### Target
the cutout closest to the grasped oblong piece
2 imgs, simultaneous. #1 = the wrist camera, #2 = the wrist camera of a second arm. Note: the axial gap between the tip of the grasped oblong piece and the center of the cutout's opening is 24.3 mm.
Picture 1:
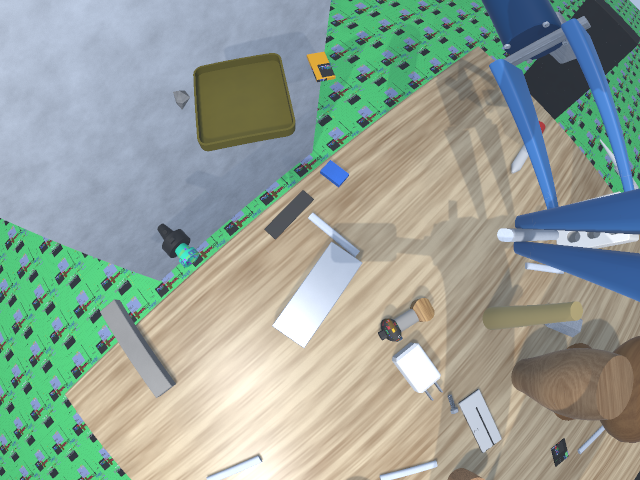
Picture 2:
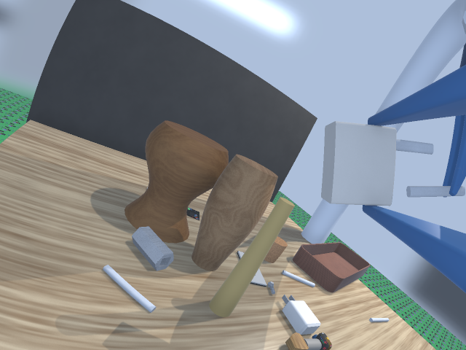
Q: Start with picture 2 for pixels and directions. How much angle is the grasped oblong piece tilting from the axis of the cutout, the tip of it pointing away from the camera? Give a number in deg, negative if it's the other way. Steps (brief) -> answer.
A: Tip at (408,191)
50 mm back along its center line: (453,191)
If it were straight, that would be at (454,193)
The difference has a component of 1.1 px away from the camera
At about 0.75 px/mm, that's 1.1 / 0.75 = 1.5 mm
Its tail end leans asin(1.5 / 50) = 2° that way, so its tip points towards the camera
Answer: -2
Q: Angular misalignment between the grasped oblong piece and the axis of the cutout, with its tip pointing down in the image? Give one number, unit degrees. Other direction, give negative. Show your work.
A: Tip at (408,191)
50 mm back along its center line: (453,191)
If it were straight, that would be at (454,193)
The difference has a component of 2.4 px up in the image
At about 1.25 px/mm, that's 2.4 / 1.25 = 1.9 mm
Its tail end leans asin(1.9 / 50) = 2° that way, so its tip points down in the image
Answer: +2
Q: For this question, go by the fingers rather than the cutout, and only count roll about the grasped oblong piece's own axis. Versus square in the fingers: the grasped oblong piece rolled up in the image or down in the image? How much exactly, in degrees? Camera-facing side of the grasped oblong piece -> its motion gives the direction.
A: 3° up
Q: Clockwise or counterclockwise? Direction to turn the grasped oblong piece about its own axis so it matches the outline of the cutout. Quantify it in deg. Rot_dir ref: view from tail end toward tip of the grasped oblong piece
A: 16° counterclockwise
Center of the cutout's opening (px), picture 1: (573,236)
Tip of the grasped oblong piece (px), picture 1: (552,234)
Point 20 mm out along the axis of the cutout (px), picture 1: (562,235)
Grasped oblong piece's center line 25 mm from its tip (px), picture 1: (537,234)
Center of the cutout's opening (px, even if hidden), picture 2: (380,183)
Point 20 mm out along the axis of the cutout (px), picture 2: (403,184)
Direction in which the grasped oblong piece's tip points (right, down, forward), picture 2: [-1.00, -0.02, 0.08]
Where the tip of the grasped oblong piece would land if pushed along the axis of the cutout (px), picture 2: (381,190)
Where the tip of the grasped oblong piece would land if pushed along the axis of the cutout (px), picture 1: (566,235)
